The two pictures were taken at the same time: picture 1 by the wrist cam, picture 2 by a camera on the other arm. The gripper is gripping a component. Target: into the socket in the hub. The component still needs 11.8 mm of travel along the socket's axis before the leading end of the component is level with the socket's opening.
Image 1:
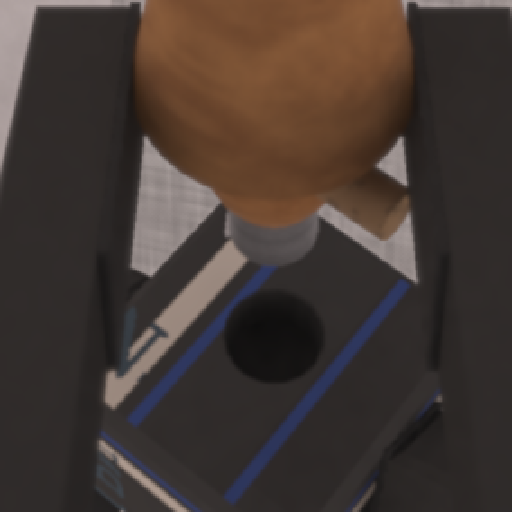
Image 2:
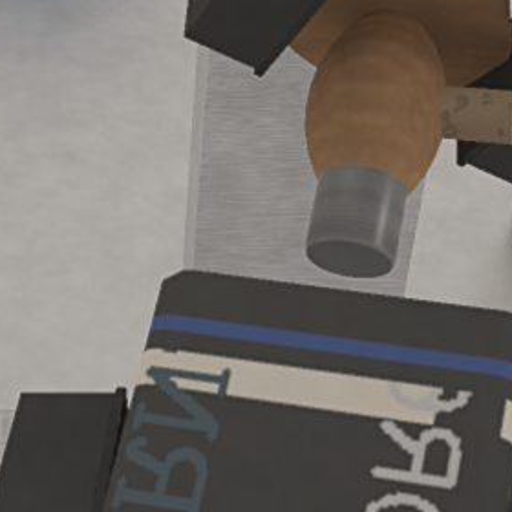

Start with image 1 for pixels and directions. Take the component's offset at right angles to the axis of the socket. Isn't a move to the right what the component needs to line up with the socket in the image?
Yes

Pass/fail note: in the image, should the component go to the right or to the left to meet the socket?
To the right

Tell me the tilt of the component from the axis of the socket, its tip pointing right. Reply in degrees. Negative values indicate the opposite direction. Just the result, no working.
1

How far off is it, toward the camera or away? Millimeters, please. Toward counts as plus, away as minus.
-5.9 mm
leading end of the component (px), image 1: (273, 228)
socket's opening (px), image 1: (274, 335)
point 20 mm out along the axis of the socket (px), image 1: (279, 240)
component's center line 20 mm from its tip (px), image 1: (273, 115)
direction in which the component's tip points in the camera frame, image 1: [-0.01, 0.63, 0.77]
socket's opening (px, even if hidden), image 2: (360, 361)
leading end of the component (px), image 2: (349, 259)
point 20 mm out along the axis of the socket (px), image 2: (400, 168)
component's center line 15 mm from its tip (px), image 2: (374, 124)
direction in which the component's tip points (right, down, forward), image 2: [-0.17, 0.92, -0.35]
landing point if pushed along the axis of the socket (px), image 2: (325, 373)
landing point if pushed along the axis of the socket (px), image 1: (270, 284)

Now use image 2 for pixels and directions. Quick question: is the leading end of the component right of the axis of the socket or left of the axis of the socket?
left
